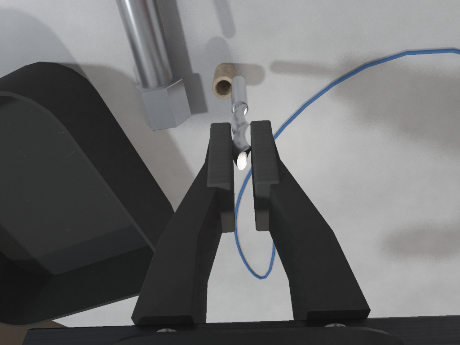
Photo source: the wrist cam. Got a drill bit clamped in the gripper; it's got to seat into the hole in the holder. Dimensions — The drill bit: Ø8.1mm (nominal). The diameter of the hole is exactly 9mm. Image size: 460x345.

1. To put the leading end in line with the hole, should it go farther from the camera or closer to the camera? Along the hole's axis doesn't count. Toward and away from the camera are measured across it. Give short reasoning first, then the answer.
Leading end at (238, 82), hole at (224, 88)
Gap along the axis ≈ 6.2 mm
Pushed straight in, it lands at (238, 78)
Its miss has a component of 10.1 px closer to the camera
Scale that way ≈ 1.71 px/mm
Offset = 10.1 / 1.71 = 5.9 mm
Final answer: Farther
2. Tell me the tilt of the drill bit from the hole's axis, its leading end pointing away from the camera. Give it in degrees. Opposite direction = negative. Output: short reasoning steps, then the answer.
Leading end at (238, 82)
50 mm back along its center line: (240, 122)
If it were straight, that would be at (238, 119)
The difference has a component of 2.7 px farther from the camera
At about 2.13 px/mm, that's 2.7 / 2.13 = 1.3 mm
Its rear end leans asin(1.3 / 50) = 1° that way, so its leading end points closer to the camera
Final answer: -1
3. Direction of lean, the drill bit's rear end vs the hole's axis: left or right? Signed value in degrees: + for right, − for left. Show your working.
Leading end at (238, 82)
50 mm back along its center line: (240, 122)
If it were straight, that would be at (238, 119)
The difference has a component of 2.1 px right
At about 2.31 px/mm, that's 2.1 / 2.31 = 0.9 mm
Its rear end leans asin(0.9 / 50) = 1° that way, so its leading end points left
Final answer: 1
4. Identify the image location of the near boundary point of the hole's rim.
(224, 80)
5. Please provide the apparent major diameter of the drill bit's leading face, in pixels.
12 px
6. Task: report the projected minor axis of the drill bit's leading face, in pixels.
11 px
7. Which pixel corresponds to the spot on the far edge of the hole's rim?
(223, 95)
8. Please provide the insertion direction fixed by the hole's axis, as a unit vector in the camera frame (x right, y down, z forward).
[0.02, -0.54, 0.84]
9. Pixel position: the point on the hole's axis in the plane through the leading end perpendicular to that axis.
(223, 91)
